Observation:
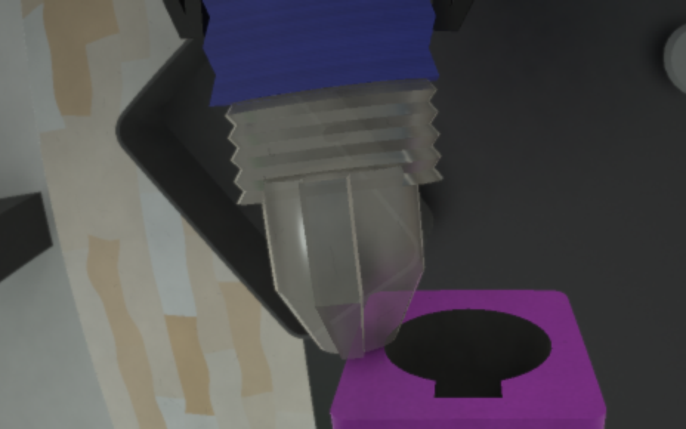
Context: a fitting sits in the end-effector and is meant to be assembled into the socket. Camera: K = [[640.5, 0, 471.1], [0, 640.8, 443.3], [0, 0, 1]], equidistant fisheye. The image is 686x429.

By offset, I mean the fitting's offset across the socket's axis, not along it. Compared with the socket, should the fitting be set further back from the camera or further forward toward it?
Further forward

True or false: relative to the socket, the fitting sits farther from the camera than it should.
True

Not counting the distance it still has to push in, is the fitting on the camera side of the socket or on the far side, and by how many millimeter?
On the far side, 2.1 mm.

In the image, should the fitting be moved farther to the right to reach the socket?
Yes

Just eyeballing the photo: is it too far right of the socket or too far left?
It's too far left.

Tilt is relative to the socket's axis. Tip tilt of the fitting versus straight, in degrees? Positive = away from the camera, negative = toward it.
-5.2°

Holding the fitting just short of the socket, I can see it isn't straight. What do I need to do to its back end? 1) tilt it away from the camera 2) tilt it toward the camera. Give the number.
2

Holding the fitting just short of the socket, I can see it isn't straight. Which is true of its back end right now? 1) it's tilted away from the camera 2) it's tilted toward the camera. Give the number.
1

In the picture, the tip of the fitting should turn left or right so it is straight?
left

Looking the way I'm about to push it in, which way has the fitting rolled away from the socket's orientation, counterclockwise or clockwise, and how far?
Counterclockwise, 4.1°.

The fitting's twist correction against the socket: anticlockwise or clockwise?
The twist correction is clockwise.

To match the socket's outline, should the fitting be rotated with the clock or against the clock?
with
